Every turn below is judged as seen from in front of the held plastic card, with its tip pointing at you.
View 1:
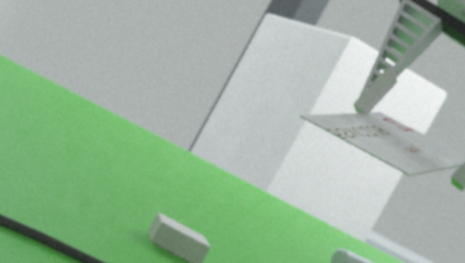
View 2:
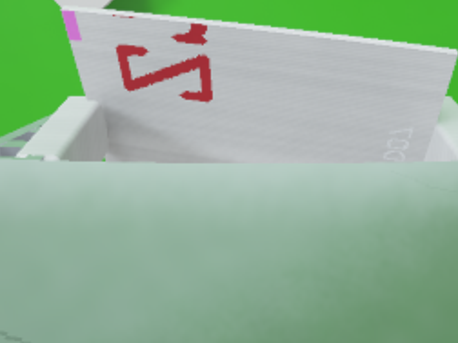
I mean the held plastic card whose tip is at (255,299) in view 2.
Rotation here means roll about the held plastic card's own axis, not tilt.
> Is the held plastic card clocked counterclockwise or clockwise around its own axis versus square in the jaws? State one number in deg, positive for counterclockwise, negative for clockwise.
+9.8
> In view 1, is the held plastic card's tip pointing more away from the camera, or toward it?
toward
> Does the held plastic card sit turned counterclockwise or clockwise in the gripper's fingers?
counterclockwise
